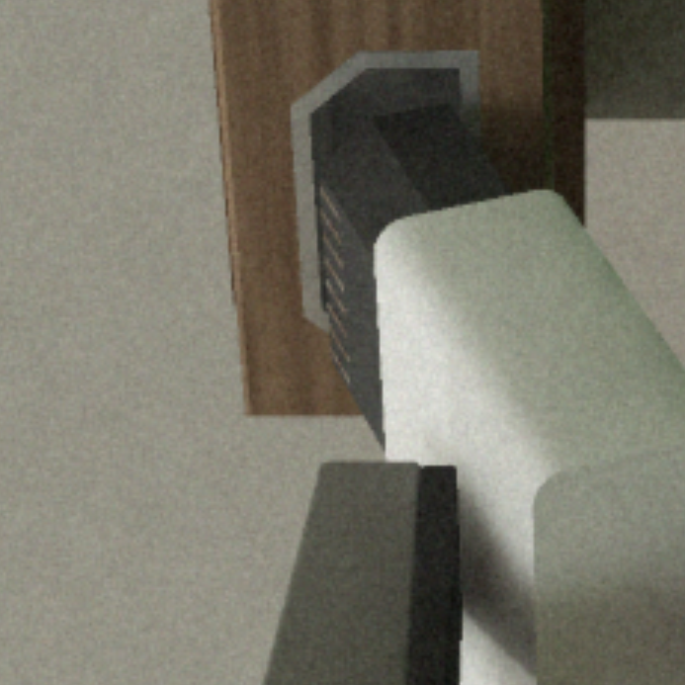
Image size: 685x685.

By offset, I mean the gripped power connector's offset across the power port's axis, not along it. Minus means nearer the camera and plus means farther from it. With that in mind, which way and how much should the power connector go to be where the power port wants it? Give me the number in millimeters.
-1.7 mm
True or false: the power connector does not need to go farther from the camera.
True
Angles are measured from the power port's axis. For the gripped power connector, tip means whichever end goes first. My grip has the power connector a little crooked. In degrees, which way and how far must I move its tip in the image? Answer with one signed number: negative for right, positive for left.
-20°
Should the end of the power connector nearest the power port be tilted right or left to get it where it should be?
right
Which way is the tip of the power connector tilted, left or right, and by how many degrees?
Left, 20 degrees
